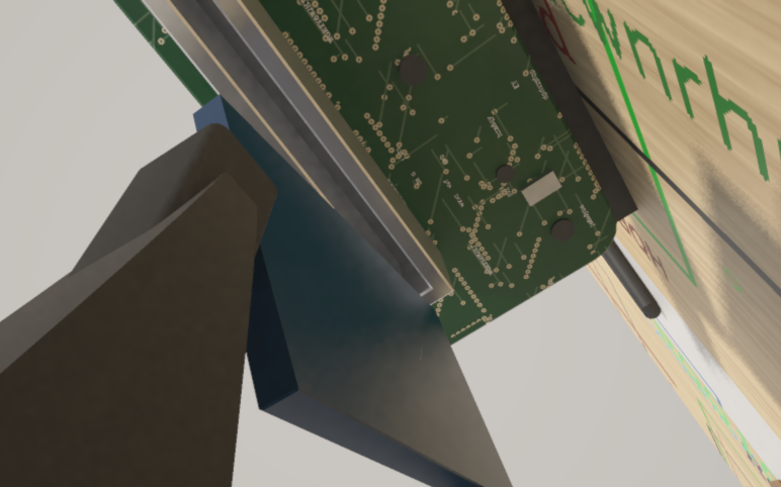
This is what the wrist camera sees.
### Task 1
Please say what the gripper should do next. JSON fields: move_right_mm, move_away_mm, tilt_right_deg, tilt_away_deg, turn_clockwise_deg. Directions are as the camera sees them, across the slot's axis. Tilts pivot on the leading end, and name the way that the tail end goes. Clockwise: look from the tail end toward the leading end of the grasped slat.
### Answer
{"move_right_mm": -3.9, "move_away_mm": -7.0, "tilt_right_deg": -13, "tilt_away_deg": -23, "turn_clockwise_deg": -1}
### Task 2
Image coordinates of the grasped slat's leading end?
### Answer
(343, 234)
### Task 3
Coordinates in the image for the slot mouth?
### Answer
(315, 161)
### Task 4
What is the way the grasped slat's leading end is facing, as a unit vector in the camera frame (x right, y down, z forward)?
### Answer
[-0.28, -0.78, 0.56]
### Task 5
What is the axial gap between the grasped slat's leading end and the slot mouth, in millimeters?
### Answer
14 mm
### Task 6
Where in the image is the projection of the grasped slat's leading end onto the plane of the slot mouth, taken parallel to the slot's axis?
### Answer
(340, 200)
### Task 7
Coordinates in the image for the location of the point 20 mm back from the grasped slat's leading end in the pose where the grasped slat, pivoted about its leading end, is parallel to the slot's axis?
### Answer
(348, 300)
